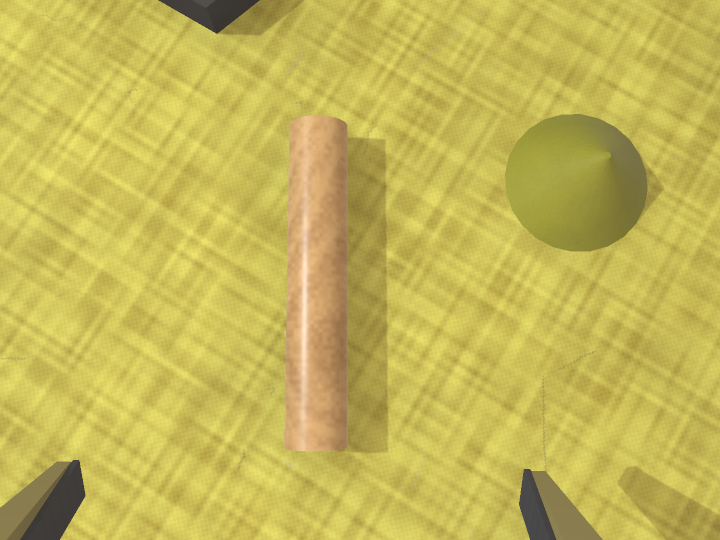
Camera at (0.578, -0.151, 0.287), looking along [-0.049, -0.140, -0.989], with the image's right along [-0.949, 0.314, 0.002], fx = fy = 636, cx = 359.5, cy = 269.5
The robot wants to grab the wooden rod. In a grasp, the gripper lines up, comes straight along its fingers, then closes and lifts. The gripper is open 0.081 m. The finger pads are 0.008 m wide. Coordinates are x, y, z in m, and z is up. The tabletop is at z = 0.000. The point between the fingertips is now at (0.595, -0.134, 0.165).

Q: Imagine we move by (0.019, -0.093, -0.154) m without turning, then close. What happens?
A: A finger hits the wooden rod on the way in.

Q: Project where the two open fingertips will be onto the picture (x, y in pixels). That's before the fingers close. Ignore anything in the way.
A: (136, 225) and (319, 229)

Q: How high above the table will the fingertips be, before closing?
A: 0.011 m

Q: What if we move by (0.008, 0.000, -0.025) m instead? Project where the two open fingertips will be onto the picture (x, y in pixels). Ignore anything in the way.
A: (95, 470) and (456, 477)

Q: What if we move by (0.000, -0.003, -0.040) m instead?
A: (148, 436) and (475, 442)
